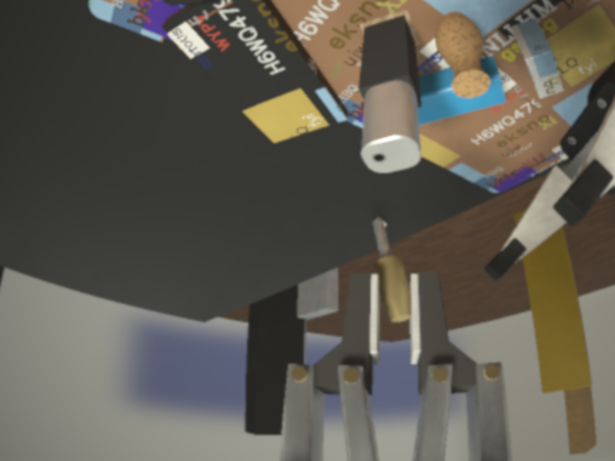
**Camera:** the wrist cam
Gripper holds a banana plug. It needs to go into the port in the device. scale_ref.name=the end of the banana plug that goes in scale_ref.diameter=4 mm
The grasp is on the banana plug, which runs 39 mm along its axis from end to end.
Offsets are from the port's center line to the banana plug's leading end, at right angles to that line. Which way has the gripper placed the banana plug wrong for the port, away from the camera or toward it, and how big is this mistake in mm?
Toward the camera, 3.2 mm.
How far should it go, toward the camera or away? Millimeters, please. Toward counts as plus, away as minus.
-3.2 mm
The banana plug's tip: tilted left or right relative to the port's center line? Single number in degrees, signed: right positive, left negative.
-12
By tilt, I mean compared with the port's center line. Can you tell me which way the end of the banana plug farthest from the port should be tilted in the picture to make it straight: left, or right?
Left
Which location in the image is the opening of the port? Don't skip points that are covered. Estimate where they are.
(379, 157)
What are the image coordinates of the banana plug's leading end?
(377, 220)
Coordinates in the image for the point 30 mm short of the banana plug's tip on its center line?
(395, 293)
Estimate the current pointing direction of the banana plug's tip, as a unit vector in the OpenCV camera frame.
[-0.21, -0.81, 0.55]
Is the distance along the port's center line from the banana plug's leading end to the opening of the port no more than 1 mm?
no
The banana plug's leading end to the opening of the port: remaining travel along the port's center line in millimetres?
35.1 mm
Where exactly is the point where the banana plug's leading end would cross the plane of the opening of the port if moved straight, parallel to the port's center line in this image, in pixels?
(378, 152)
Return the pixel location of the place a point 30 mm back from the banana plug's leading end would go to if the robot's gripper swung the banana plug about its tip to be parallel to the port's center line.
(376, 295)
